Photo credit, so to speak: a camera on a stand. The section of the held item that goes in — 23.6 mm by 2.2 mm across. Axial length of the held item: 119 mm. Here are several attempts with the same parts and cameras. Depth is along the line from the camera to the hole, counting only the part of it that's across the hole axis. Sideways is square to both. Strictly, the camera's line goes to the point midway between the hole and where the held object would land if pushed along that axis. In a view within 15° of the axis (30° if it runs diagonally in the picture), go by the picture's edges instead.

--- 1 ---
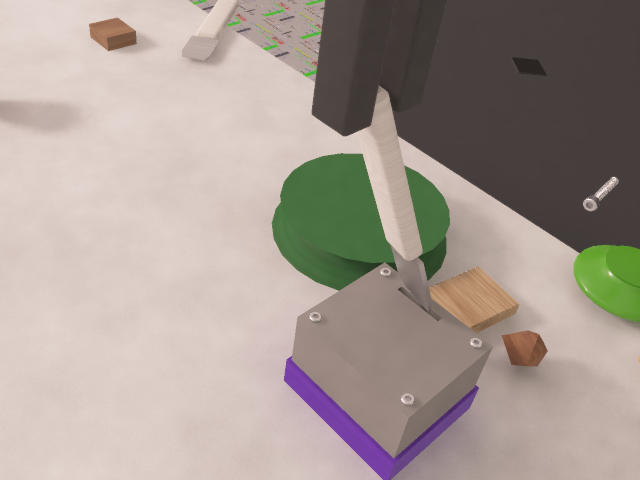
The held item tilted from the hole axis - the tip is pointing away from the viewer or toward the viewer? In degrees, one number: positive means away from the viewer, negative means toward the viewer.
13
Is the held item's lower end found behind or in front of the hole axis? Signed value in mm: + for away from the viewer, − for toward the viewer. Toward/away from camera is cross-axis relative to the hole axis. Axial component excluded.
1.0
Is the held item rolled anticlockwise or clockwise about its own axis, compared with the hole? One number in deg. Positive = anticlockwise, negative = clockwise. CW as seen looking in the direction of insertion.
-14
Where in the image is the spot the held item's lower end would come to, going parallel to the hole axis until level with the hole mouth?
(416, 300)
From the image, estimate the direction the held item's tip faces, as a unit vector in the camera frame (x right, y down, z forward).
[0.25, 0.64, 0.72]

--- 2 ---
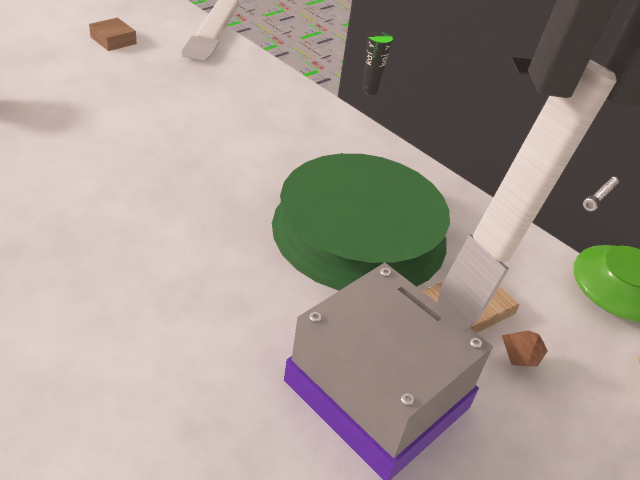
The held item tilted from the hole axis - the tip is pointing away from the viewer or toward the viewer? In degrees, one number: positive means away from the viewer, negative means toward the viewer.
-16
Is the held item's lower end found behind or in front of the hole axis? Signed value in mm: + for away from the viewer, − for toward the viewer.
-5.4
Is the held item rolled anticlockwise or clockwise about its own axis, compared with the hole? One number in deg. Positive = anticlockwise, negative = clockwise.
-16
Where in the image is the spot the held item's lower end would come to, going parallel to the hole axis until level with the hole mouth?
(448, 323)
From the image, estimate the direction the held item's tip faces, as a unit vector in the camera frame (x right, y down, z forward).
[-0.34, 0.81, 0.47]

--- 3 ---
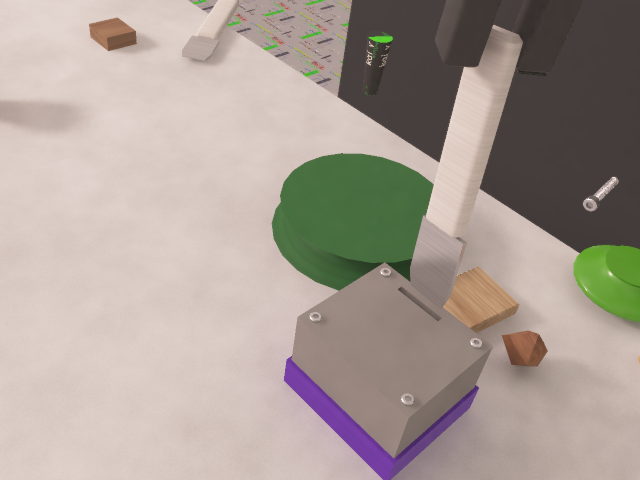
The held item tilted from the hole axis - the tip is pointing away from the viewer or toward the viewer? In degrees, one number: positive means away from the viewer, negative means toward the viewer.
-9
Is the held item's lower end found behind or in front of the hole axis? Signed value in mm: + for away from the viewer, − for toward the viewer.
-1.4
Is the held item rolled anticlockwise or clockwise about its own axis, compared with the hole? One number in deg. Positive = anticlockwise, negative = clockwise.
-8
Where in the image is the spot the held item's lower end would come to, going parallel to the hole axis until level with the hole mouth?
(422, 306)
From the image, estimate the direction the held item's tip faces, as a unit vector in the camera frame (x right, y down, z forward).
[-0.13, 0.83, 0.54]

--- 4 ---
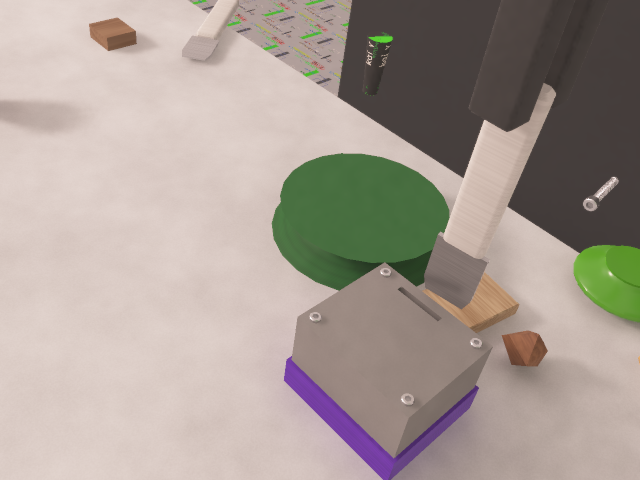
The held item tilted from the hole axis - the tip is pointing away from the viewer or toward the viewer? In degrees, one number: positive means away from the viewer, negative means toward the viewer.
7
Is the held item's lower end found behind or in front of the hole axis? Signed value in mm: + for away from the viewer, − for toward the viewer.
6.4
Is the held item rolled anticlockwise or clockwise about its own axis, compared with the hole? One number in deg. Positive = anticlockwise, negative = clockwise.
11
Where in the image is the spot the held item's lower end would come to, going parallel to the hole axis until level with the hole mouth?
(442, 301)
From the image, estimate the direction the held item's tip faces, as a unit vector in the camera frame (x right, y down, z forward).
[-0.09, 0.65, 0.75]

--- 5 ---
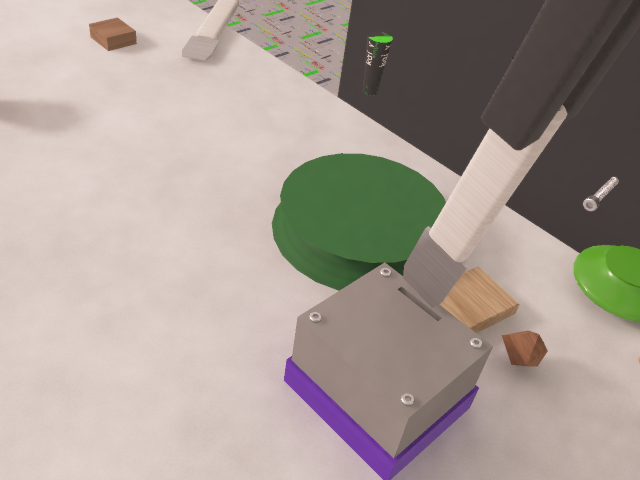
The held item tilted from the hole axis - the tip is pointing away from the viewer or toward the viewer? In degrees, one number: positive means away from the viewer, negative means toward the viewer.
9
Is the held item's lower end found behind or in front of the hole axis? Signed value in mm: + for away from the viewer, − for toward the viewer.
2.3
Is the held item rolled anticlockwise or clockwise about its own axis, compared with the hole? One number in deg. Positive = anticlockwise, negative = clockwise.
0
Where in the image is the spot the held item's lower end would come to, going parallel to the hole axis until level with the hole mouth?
(416, 298)
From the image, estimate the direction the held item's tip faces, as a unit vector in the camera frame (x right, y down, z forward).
[-0.21, 0.58, 0.79]
